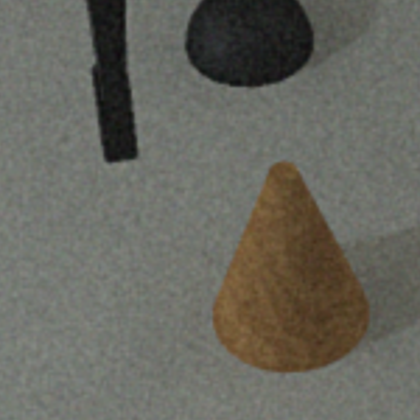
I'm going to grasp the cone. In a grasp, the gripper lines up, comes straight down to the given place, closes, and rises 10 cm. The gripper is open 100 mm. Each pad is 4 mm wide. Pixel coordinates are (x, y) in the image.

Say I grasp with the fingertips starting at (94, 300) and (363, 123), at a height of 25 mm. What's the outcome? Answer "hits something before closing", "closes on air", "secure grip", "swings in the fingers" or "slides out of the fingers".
closes on air
